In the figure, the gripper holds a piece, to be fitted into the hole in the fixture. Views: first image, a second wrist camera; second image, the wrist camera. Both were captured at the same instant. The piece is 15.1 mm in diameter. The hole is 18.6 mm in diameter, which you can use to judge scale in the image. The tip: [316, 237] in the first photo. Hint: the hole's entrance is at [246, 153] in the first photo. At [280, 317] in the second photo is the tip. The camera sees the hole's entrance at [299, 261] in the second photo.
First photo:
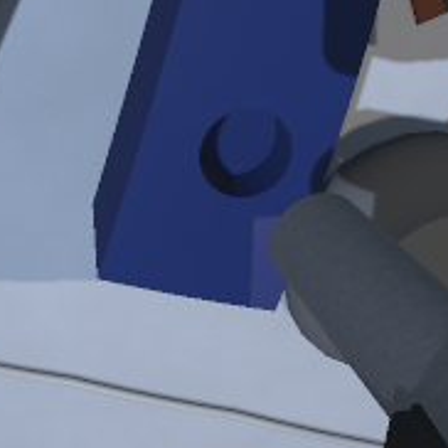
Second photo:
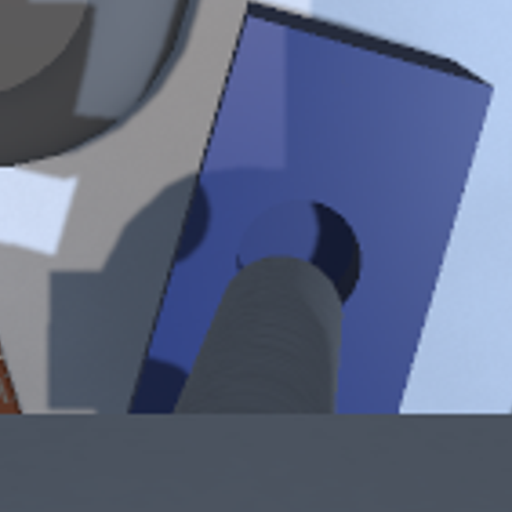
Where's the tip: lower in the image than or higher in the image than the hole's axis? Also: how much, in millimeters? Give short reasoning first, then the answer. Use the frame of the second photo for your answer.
Tip at [280, 317], hole at [299, 261]
Gap along the axis ≈ 35.9 mm
Pushed straight in, it lands at [275, 247]
Its miss has a component of 14.6 px up in the image
Scale that way ≈ 6.7 px/mm
Offset = 14.6 / 6.7 = 2.2 mm
Final answer: Higher, 2.2 mm

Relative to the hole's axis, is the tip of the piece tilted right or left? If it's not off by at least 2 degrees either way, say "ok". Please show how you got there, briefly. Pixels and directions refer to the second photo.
Tip at [280, 317]
30 mm back along its center line: [260, 398]
If it were straight, that would be at [287, 403]
The difference has a component of 26.5 px left
At about 9.97 px/mm, that's 26.5 / 9.97 = 2.7 mm
Its rear end leans asin(2.7 / 30) = 5° that way, so its tip points right
Final answer: Right
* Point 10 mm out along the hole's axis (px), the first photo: [257, 171]
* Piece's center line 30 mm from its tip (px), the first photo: [405, 333]
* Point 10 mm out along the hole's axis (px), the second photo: [301, 279]
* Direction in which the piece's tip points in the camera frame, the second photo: [0.02, 0.00, 1.00]
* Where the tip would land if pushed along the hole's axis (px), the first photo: [263, 162]

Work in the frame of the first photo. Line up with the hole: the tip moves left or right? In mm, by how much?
Left, 3.6 mm

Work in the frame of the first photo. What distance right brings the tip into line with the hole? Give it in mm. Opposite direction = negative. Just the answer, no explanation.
-3.6
